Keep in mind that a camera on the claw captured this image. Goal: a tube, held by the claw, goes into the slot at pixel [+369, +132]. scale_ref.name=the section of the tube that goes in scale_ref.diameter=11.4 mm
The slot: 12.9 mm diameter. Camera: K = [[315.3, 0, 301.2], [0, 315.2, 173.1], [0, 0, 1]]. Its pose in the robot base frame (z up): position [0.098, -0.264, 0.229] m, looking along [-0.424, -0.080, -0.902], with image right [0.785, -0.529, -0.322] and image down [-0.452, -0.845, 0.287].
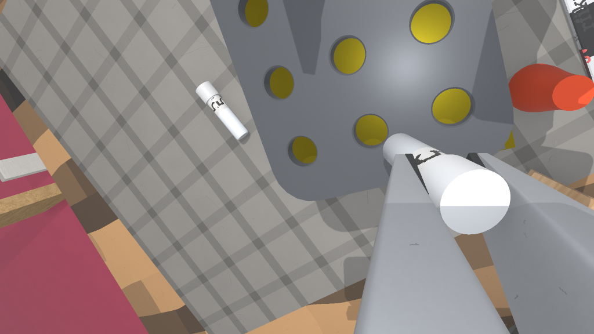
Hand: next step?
Tilt the tube's back end 19° left, pivoting on its tip. Shift the tube 11.1 mm left and 3.8 mm up in the image. Then push it straight in.
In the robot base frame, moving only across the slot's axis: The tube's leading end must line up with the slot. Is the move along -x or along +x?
-x
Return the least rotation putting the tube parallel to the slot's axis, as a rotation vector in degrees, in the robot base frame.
[-10, -16, 0]
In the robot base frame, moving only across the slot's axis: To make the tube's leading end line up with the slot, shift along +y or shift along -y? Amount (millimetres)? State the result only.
9.4 mm +y
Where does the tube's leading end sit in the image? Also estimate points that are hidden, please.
[398, 148]
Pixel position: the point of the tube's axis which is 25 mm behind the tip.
[425, 167]
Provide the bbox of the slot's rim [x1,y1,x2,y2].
[353, 115, 387, 148]
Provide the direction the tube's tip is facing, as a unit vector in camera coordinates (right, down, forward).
[0.00, -0.28, 0.96]
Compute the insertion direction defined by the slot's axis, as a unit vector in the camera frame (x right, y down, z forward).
[0.32, -0.29, 0.90]
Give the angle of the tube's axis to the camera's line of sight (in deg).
21
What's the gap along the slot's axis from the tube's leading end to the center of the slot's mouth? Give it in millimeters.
Can't tell exactly when looking along the axis: probably 7 to 20 mm. A side view would settle it.
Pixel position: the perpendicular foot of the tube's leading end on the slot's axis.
[367, 136]
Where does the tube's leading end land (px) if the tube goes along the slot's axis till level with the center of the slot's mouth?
[399, 144]
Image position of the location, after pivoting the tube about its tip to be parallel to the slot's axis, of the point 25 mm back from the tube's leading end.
[394, 168]
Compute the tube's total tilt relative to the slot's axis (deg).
19
